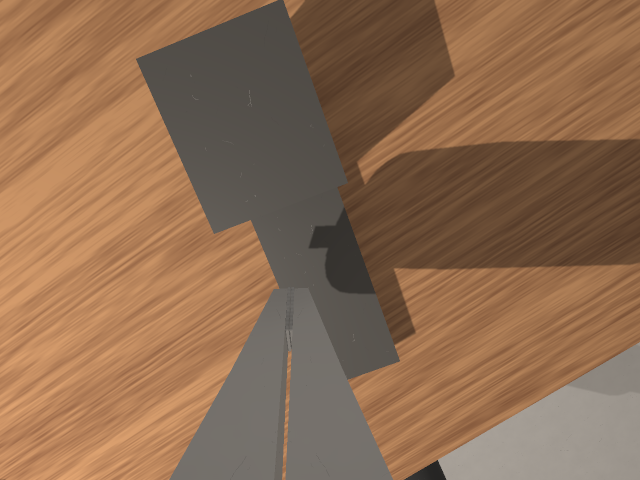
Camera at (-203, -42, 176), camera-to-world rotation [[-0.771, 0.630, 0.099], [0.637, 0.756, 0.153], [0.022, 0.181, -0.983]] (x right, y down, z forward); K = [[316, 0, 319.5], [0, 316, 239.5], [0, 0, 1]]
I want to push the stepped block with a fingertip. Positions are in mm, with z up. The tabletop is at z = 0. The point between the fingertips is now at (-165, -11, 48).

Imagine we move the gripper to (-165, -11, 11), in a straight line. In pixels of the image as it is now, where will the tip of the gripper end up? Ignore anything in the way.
(296, 273)

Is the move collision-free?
No.

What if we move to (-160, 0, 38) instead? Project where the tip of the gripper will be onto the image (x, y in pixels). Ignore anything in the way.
(300, 312)

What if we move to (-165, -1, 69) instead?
(304, 336)
